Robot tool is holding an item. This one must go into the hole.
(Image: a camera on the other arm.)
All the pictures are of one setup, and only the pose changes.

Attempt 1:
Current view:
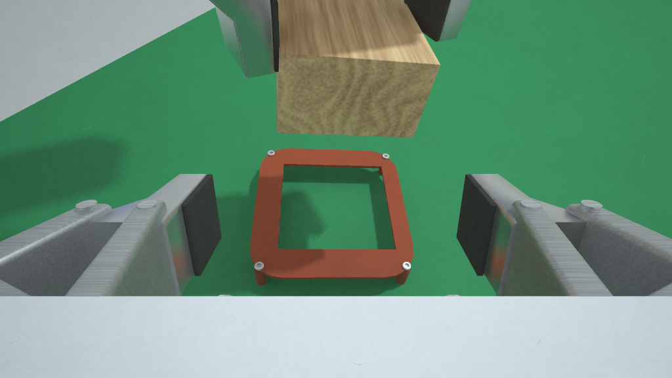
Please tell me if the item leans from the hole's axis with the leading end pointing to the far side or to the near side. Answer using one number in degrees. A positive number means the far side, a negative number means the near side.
-1

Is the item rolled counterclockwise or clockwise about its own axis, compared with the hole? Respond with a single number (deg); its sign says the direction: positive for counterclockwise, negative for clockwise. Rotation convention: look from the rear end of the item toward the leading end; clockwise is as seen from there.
4

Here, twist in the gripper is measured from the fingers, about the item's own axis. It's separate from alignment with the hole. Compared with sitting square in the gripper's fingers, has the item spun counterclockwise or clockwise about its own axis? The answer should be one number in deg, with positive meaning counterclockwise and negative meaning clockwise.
-21

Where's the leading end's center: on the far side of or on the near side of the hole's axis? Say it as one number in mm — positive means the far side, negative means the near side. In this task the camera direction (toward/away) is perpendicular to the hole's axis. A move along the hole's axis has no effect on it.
3.3
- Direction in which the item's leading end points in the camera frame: [-0.14, 0.67, 0.73]

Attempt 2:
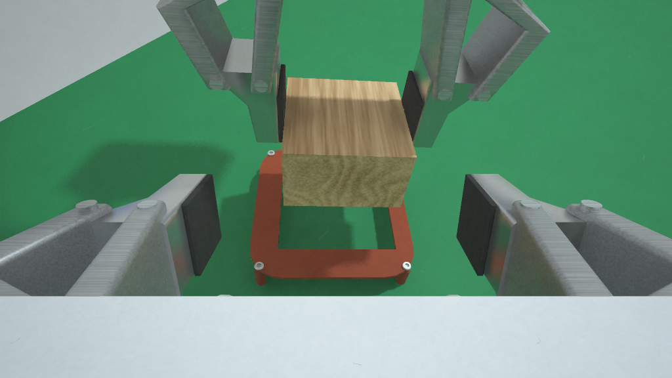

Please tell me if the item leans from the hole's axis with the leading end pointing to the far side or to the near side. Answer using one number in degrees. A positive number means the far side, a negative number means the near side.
0

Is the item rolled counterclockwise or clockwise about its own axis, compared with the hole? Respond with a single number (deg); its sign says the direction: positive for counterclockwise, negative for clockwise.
0

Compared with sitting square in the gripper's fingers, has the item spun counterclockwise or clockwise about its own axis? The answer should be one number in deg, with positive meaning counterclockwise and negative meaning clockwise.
0

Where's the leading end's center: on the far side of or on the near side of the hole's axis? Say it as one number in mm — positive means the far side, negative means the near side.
0.0
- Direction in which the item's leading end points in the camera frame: [-0.08, 0.67, 0.74]

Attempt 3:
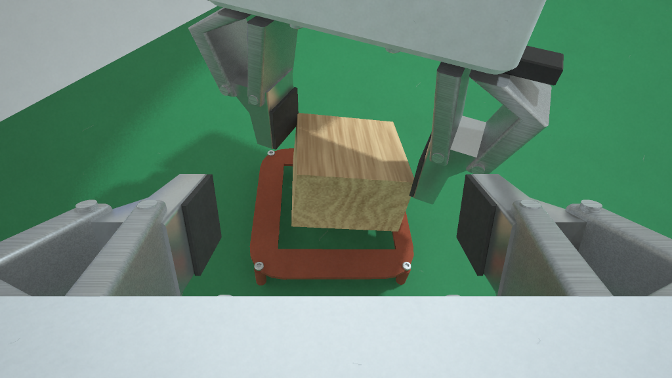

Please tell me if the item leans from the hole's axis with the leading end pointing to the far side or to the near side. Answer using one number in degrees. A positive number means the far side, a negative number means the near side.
-9

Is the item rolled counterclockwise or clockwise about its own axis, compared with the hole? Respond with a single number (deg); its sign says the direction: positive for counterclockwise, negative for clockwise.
1

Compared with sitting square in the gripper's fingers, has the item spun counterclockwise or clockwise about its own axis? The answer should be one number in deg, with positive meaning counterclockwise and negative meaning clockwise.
28
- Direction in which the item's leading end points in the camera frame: [-0.15, 0.76, 0.63]

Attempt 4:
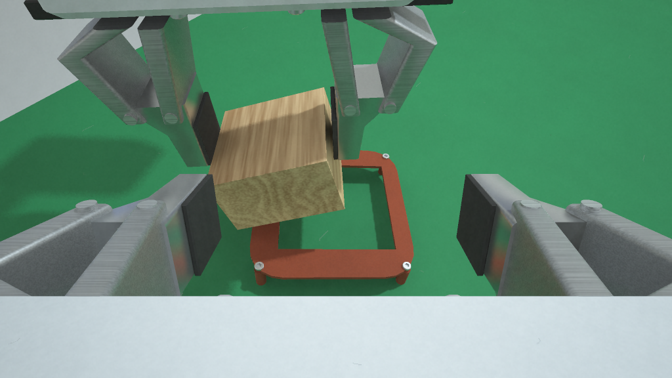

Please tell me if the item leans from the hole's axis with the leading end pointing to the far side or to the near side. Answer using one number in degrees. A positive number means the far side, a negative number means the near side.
0

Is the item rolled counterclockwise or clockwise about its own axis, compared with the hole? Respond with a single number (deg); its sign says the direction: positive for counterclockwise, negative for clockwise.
0

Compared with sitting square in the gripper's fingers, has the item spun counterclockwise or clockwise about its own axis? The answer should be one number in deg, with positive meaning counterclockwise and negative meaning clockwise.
0

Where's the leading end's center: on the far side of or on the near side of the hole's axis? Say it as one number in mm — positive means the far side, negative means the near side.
-0.3
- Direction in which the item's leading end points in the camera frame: [0.24, 0.65, 0.72]

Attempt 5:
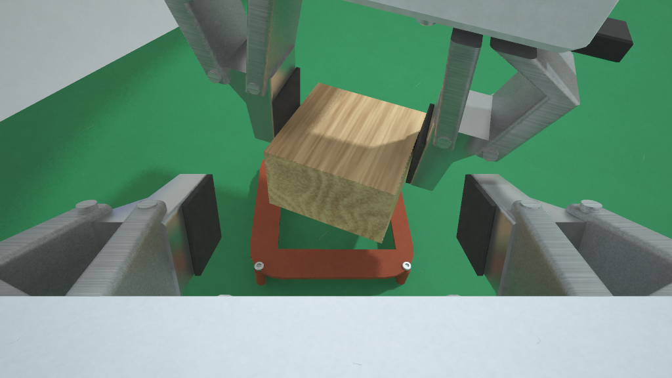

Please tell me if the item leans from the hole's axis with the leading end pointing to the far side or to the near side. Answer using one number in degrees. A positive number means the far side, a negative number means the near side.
0

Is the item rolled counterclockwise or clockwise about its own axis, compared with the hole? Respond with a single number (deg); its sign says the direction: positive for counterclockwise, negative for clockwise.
-24

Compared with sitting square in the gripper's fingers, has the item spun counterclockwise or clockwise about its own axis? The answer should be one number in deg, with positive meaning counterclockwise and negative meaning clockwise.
-4

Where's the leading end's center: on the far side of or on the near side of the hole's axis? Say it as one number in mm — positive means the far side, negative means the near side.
-10.2
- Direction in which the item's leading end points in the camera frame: [-0.07, 0.67, 0.74]

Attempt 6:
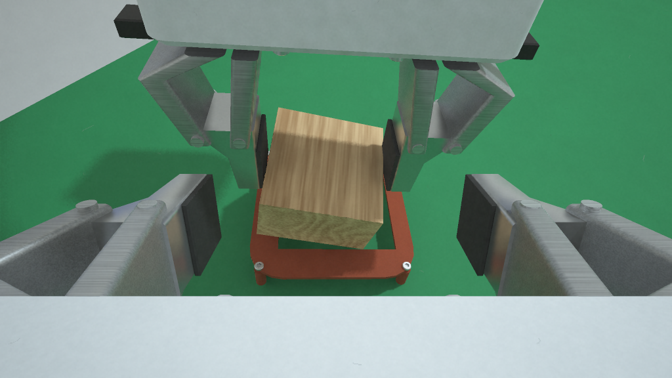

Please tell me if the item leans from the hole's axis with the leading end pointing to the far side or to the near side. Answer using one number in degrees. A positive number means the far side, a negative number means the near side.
11

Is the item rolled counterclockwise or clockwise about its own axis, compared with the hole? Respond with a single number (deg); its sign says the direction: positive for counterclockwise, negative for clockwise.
-5

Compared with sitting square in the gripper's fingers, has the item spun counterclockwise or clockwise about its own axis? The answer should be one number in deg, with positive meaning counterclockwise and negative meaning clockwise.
-5

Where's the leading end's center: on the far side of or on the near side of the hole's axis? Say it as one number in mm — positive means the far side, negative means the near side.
-4.5
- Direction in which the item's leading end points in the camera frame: [-0.22, 0.49, 0.84]
